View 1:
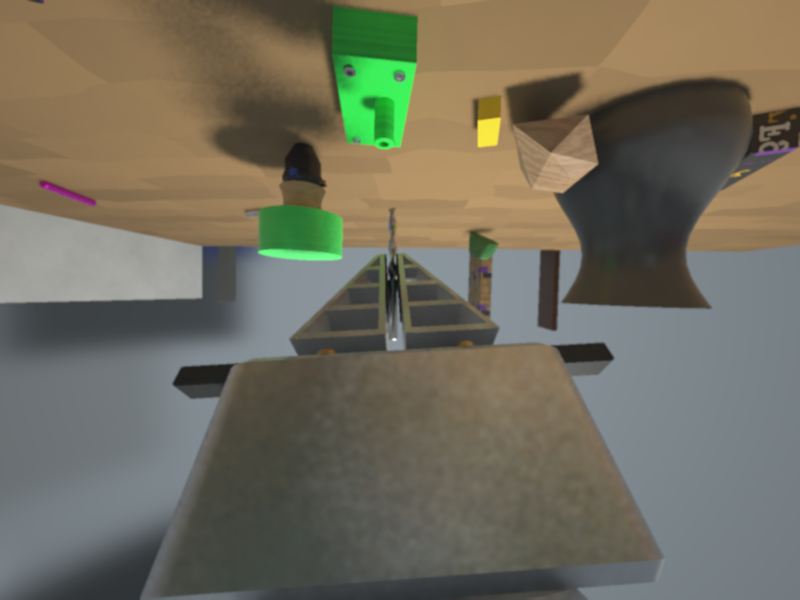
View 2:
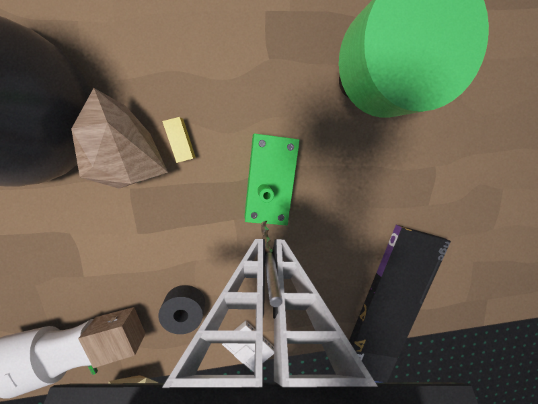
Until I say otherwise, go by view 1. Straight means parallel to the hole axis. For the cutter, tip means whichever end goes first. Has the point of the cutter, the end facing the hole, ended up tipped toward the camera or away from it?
Away from it
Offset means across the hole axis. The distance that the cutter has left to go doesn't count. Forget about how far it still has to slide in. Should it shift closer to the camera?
No
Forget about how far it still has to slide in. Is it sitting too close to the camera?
Yes
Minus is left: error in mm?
4 mm
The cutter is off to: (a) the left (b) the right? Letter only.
b
